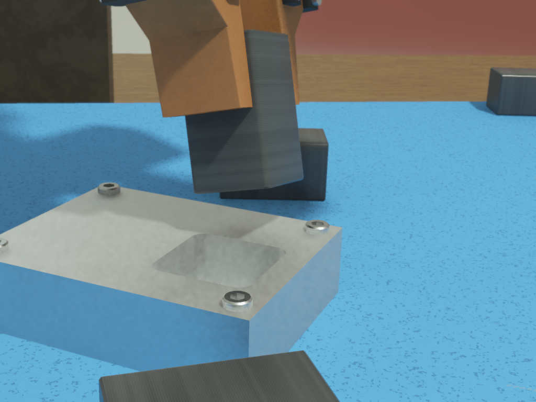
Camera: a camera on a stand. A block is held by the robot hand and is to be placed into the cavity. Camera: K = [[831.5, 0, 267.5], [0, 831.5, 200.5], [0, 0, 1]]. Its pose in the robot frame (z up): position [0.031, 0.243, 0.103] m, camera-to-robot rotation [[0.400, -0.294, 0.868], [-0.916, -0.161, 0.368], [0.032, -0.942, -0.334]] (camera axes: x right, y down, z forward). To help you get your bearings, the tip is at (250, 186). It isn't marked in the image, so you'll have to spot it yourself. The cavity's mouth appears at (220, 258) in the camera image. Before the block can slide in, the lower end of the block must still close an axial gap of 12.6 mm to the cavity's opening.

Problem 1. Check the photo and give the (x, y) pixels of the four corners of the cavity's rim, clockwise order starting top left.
(146, 267), (198, 231), (289, 249), (246, 290)

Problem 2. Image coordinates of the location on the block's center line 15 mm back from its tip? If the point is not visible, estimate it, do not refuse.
(243, 130)

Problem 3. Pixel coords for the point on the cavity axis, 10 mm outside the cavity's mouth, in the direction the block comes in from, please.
(220, 221)

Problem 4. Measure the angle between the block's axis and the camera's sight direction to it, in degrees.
86 degrees

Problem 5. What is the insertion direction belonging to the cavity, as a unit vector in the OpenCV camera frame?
[-0.03, 0.94, 0.33]

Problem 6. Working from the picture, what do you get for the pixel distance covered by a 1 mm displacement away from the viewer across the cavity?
1.6

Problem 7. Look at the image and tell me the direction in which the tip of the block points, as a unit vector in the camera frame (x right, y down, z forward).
[0.11, 0.99, 0.08]

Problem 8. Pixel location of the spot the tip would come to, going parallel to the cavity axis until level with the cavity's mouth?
(249, 230)

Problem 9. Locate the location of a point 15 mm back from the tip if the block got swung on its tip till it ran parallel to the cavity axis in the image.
(251, 132)

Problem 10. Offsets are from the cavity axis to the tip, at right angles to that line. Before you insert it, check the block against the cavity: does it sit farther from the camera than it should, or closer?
Farther

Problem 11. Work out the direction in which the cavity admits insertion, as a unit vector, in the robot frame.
[0.00, 0.00, -1.00]

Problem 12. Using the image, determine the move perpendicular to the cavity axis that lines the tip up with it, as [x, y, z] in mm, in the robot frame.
[-20.6, -1.6, 0.0]

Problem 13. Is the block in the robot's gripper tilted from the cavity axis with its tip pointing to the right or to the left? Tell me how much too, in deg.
right, 8 degrees

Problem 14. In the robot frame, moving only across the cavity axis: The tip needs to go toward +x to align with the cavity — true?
no

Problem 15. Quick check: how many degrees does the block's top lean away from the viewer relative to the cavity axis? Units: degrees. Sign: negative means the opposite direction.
15
